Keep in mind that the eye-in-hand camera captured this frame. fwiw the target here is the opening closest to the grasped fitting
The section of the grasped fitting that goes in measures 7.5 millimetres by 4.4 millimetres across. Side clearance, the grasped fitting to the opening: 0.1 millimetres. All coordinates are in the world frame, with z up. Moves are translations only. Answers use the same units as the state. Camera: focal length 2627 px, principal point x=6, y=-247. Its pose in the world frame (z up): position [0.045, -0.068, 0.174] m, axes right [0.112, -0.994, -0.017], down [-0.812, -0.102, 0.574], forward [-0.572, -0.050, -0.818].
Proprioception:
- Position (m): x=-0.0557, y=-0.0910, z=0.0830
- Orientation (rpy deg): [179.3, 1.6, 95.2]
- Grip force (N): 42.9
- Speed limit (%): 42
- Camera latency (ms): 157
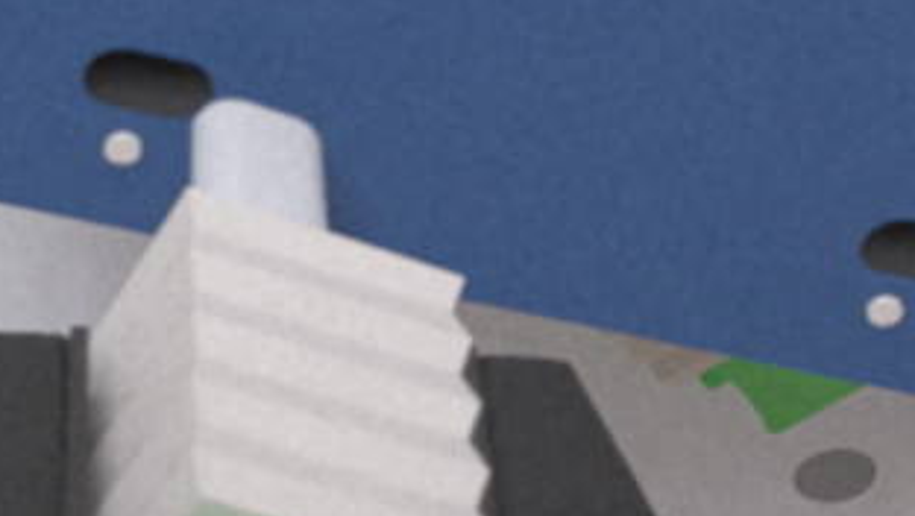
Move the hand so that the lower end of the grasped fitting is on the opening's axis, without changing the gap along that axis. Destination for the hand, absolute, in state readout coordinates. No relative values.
x=-0.0566, y=-0.0851, z=0.0830
